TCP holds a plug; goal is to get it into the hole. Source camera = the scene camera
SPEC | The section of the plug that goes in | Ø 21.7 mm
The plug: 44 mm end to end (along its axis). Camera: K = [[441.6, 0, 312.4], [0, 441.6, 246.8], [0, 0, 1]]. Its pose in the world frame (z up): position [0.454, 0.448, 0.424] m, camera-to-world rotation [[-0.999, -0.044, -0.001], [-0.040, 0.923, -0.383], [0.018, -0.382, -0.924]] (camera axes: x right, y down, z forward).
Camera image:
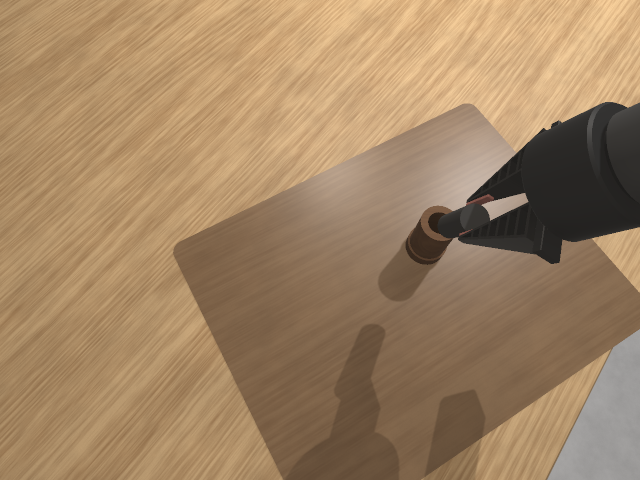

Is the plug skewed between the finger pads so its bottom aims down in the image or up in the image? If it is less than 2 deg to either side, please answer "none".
up
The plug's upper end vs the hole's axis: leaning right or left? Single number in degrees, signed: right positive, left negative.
+6
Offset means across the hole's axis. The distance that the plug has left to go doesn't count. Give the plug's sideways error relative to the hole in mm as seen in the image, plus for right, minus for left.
-4.7 mm
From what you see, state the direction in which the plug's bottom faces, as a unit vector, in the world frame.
[0.11, -0.31, -0.95]
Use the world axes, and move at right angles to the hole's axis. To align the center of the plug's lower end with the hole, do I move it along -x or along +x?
-x
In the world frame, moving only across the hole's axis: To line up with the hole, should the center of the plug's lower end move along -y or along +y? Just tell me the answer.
-y
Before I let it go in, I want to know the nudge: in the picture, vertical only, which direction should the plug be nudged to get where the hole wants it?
Up
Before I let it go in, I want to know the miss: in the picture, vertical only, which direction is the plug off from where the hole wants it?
Down
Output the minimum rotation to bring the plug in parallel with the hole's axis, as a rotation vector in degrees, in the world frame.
[18, 7, 0]
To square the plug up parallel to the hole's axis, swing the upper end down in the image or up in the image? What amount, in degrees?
up, 18 deg
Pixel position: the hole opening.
(440, 223)
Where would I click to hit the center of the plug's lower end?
(449, 226)
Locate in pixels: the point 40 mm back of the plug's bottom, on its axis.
(472, 219)
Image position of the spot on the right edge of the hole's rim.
(452, 223)
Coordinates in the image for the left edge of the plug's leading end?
(437, 225)
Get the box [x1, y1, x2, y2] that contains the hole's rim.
[428, 212, 452, 233]
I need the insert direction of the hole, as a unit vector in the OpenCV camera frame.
[-0.02, 0.38, 0.92]
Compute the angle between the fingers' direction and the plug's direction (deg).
21 deg
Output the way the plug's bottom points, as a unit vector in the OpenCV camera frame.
[-0.12, 0.07, 0.99]
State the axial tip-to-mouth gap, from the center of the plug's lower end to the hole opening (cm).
3.54 cm
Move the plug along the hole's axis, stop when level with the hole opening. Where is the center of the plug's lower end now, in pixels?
(437, 242)
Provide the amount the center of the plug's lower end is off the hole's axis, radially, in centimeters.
2.05 cm
